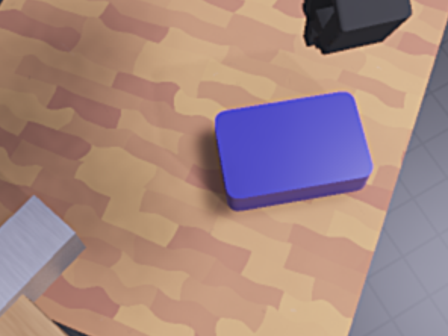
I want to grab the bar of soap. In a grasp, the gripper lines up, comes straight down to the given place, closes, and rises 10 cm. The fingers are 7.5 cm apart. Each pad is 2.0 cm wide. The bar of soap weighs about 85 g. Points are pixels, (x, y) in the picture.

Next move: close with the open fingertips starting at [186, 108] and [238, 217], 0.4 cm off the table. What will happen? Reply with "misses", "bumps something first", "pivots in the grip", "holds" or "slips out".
slips out
